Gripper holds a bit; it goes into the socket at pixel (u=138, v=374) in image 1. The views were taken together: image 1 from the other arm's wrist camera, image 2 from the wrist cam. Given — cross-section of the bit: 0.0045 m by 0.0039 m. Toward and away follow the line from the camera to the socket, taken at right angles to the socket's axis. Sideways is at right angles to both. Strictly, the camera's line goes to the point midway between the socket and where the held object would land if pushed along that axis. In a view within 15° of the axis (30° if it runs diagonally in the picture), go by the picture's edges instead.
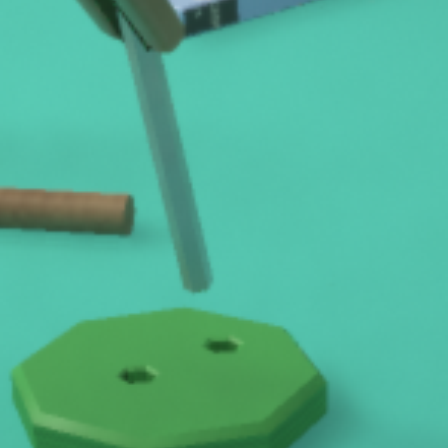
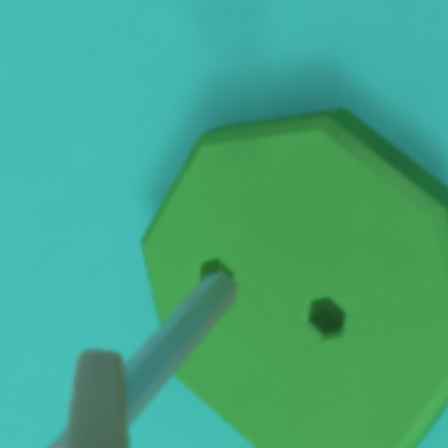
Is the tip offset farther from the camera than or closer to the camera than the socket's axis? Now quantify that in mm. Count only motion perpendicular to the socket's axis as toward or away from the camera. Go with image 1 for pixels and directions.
0 mm

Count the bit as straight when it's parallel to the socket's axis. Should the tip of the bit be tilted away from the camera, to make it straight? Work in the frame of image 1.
No

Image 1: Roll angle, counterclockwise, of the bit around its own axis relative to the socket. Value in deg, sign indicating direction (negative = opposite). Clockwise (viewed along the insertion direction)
0

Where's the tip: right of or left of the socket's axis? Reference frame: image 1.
right

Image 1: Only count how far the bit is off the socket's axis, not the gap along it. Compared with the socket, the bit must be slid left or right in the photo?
Left
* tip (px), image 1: [199, 285]
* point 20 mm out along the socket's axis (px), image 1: [132, 251]
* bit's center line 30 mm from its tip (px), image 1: [157, 108]
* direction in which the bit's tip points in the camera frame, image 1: [0.25, 0.80, 0.54]
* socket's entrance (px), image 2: [324, 317]
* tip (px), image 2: [221, 288]
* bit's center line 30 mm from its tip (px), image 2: [140, 380]
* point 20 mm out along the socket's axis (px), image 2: [245, 369]
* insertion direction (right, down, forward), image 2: [0.55, -0.20, 0.82]
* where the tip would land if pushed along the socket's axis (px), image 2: [278, 255]
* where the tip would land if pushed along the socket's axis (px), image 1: [201, 373]
